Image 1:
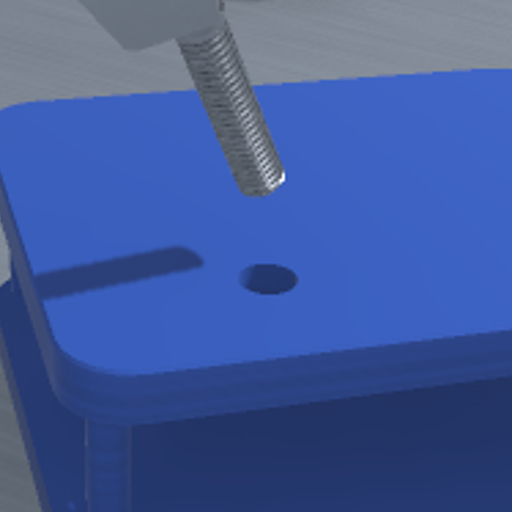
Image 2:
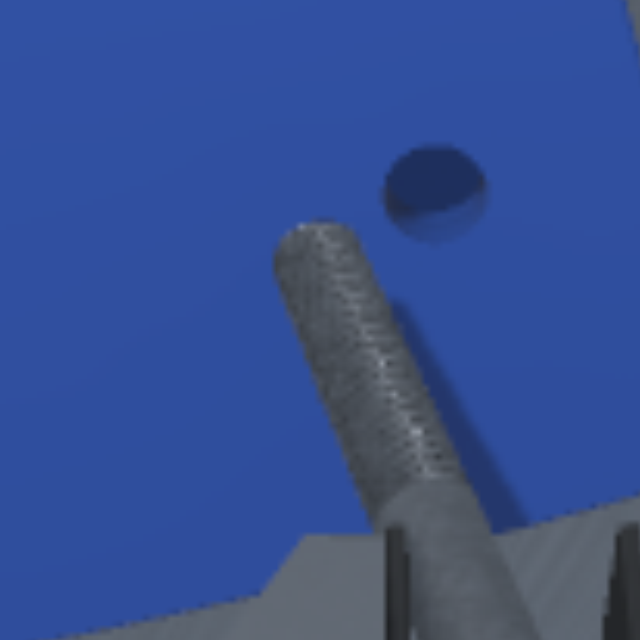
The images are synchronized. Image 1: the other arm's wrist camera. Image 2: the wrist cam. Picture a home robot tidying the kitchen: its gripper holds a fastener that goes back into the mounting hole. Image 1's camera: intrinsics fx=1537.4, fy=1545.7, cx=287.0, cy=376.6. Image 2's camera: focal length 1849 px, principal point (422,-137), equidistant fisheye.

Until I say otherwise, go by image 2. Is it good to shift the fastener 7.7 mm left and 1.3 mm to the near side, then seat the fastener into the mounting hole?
Not yet. That move goes the wrong way. Swing the fastener's back end 17 degrees left and 19 degrees to the near side, pivoting on its tip. Move the fastener 7.7 mm right and 1.3 mm to the near side. Then push it straight in.
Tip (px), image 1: (261,180)
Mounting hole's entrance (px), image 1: (267,278)
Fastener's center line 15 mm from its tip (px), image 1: (223,85)
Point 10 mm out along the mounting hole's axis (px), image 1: (271,202)
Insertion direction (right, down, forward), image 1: [-0.05, 0.83, 0.55]
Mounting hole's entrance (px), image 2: (435,195)
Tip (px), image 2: (315,255)
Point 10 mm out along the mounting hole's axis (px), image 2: (439,245)
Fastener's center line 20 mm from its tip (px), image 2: (407,474)
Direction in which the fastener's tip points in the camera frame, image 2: [-0.30, -0.44, 0.85]
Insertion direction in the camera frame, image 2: [-0.02, -0.14, 0.99]
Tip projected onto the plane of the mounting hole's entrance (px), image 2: (320,210)
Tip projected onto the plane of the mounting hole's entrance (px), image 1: (258,246)
